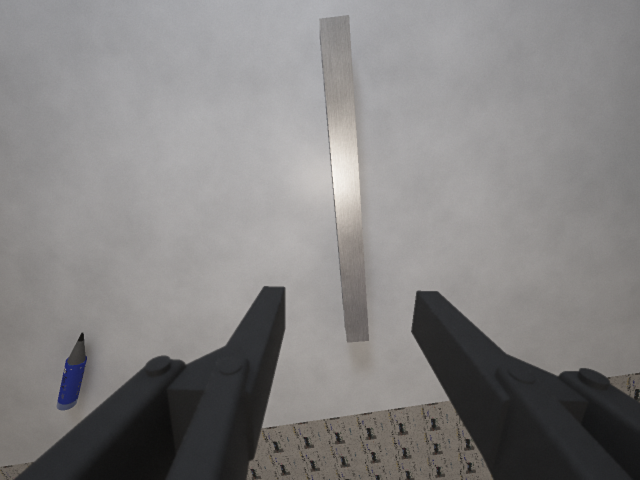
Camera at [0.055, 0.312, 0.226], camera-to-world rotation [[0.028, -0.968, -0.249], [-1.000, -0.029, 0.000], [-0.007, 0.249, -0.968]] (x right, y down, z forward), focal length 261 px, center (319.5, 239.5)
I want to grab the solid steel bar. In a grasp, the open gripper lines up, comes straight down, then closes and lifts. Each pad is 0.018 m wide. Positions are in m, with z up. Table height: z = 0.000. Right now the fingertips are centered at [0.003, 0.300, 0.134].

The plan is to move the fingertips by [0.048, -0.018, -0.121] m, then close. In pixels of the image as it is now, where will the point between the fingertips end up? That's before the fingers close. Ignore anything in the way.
[359, 178]

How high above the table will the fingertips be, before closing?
0.013 m

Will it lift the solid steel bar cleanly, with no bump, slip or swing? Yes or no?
Yes

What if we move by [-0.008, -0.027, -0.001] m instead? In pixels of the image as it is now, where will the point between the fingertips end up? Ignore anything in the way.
[416, 329]

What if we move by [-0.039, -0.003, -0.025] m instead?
[346, 353]
